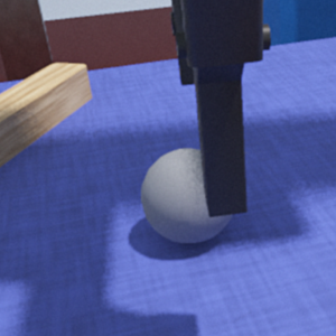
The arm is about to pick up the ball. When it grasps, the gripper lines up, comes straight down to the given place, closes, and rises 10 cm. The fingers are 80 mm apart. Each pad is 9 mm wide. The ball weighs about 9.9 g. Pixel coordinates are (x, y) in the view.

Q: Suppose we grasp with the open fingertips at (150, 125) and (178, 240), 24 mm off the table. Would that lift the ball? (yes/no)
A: no
